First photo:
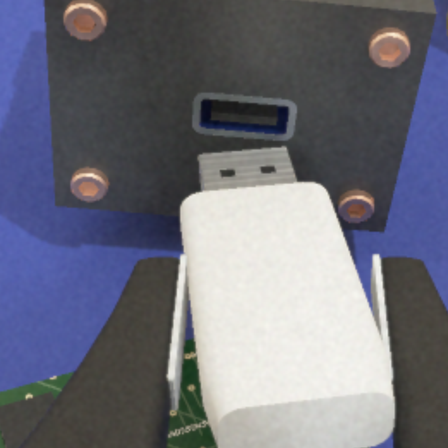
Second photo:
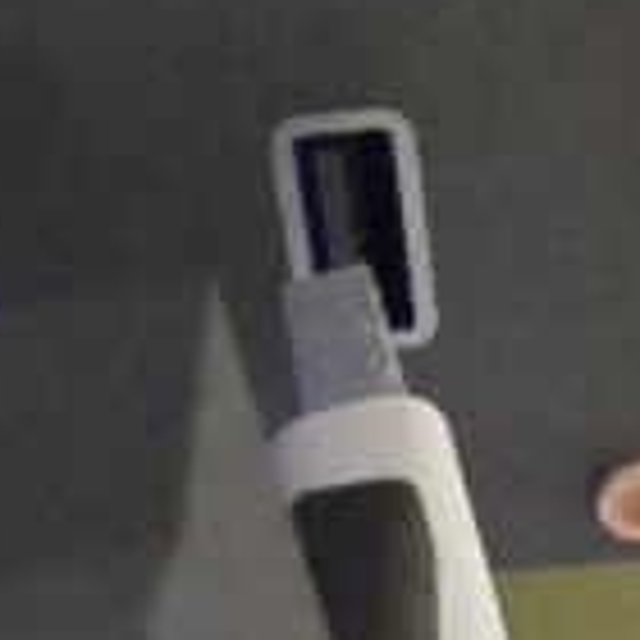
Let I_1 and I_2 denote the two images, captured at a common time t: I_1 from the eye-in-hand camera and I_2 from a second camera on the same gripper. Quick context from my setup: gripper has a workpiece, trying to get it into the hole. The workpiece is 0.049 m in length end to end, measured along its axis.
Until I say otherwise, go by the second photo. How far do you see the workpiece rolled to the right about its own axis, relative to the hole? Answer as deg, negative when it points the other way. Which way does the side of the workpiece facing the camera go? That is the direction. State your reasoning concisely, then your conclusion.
Across its tip, its midline runs from [304, 369] to [392, 346]
Matched to the hole, that would run from [303, 365] to [393, 349]
So it's rolled about 6° to the left
So: -6

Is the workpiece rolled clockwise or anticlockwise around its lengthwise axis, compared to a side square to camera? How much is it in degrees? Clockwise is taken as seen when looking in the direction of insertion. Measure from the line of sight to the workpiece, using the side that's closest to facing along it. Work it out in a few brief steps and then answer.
Across its tip, its midline runs from [304, 369] to [392, 346]
Square to the camera, that would run from [303, 367] to [392, 348]
So it's rolled about 4° anticlockwise
So: 4° anticlockwise

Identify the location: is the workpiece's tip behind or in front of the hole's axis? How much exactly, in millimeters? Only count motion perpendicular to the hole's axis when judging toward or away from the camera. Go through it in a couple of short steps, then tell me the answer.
The second photo: tip at [348, 357], hole at [356, 235]
The first photo: tip at [243, 163], hole at [244, 117]
Let g be the gap along the axis, d the offset away from the second photo's camera, and s the offset to the right in the second photo
s ≈ -0.3 mm
In the second photo it looks 6.0 mm out along the axis: 0.55 g + 0.83 d = 6.0
In the first photo it looks 0.1 mm across the axis (right is positive): 0.98 d + 0.18 s = 0.1
Solving: g = 10.7 mm, d = 0.2 mm
So: 0.2 mm behind

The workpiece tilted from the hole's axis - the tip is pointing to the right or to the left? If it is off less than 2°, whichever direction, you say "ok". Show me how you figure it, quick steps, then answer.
Tip at [348, 357]
10 mm back along its center line: [379, 503]
If it were straight, that would be at [345, 485]
The difference has a component of 33.7 px to the right
At about 21.5 px/mm, that's 33.7 / 21.5 = 1.6 mm
Its rear end leans asin(1.6 / 10) = 9° that way, so its tip points to the left
So: left

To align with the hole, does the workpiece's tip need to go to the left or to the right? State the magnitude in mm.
0.3 mm right

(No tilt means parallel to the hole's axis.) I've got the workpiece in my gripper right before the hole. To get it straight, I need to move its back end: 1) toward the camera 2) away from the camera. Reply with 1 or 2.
1

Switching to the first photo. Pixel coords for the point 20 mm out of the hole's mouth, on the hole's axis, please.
[240, 207]

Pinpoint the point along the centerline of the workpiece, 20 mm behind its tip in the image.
[263, 249]

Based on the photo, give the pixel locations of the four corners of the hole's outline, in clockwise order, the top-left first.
[201, 98], [290, 106], [286, 135], [199, 127]

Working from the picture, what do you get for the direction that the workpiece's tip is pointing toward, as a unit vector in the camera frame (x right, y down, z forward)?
[-0.15, -0.54, 0.83]

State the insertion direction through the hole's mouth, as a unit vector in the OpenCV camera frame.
[0.00, -0.65, 0.76]

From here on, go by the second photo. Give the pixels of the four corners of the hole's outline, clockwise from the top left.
[290, 135], [392, 125], [418, 329], [322, 338]

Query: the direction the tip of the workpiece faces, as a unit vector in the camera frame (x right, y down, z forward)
[-0.17, -0.74, 0.65]

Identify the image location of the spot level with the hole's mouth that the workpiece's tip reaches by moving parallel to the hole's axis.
[350, 238]

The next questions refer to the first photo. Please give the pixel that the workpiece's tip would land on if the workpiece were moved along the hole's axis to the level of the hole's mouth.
[245, 118]
